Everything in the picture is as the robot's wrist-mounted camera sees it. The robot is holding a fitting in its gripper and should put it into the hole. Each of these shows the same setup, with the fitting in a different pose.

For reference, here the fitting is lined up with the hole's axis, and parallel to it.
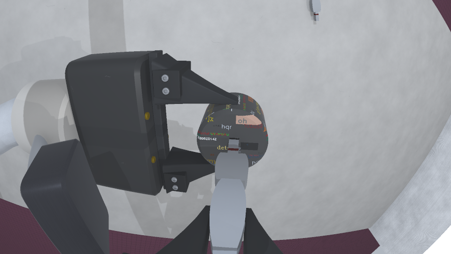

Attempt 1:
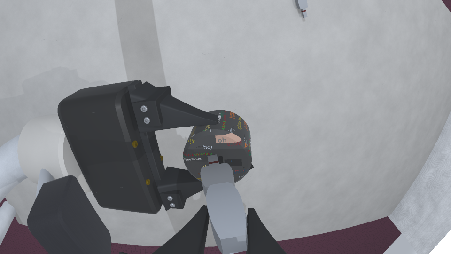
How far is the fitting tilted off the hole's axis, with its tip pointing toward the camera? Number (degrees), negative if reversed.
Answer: -14
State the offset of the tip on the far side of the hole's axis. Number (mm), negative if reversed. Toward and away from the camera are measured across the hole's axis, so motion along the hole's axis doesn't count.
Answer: -1
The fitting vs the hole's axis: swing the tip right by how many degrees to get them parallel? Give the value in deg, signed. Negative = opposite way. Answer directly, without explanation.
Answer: 10
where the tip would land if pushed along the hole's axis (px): [212, 158]
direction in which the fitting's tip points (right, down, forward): [-0.15, -0.27, 0.95]

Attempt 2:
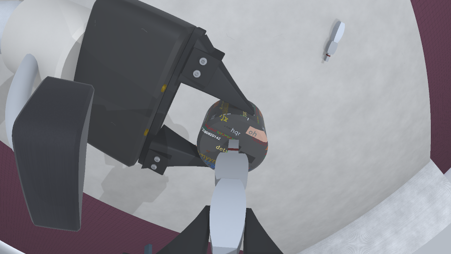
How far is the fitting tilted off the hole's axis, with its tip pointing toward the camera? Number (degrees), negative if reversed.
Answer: 0
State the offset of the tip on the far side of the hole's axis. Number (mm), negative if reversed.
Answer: -4
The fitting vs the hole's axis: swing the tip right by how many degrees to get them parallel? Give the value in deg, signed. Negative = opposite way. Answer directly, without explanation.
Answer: 0
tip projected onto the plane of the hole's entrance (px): [233, 143]
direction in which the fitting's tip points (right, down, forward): [0.07, -0.46, 0.89]

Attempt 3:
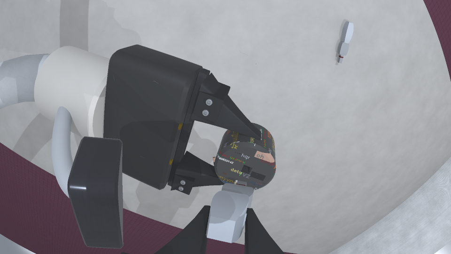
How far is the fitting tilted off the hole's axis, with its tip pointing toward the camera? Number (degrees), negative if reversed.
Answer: -30
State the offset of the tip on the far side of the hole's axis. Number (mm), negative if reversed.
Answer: -1
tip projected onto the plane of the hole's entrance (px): [244, 168]
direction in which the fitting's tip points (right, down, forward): [0.16, 0.06, 0.99]

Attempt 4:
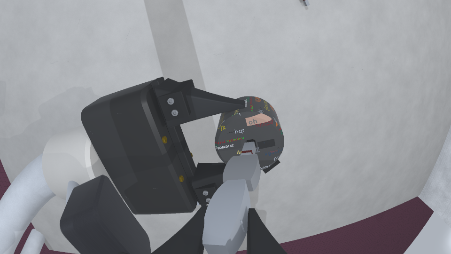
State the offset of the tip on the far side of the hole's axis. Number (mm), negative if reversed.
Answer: -2
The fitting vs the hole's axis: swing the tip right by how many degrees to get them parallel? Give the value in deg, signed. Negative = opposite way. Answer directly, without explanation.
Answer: -10
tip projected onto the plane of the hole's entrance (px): [250, 141]
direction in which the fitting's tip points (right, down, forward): [0.24, -0.43, 0.87]

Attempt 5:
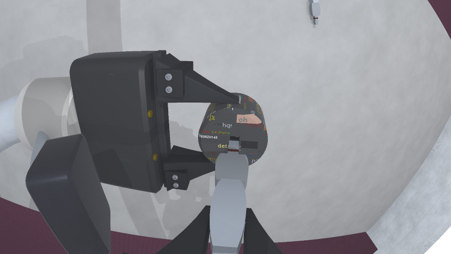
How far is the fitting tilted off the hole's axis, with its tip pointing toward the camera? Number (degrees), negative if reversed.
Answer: 0
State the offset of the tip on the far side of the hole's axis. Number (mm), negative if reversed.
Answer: 0
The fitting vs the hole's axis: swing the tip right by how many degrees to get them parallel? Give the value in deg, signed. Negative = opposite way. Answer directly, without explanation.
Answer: 0
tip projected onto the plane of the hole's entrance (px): [234, 140]
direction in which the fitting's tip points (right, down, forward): [0.07, -0.44, 0.89]
